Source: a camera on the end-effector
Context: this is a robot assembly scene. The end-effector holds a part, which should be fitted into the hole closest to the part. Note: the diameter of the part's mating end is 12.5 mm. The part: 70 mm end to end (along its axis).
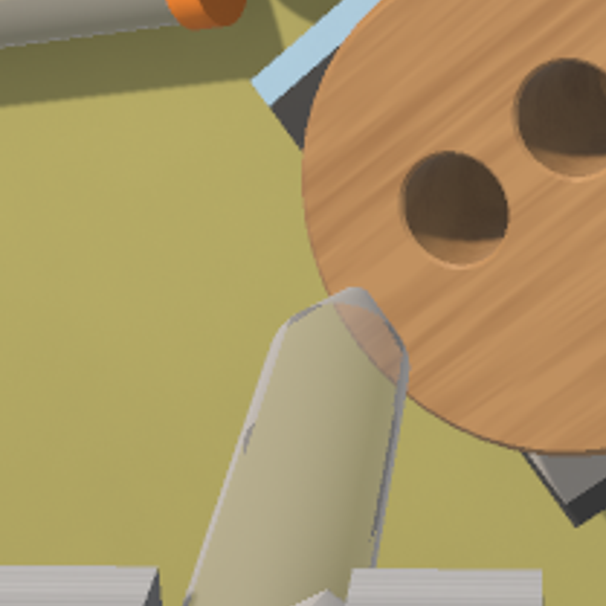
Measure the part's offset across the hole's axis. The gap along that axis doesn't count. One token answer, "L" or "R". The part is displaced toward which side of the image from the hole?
R
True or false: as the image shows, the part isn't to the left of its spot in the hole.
True
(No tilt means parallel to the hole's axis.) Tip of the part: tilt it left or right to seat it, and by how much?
Right by 18°
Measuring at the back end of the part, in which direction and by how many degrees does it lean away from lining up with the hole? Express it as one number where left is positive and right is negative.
-18°
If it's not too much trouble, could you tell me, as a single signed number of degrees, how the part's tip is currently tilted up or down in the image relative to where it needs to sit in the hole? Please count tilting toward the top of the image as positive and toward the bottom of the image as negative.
+11°
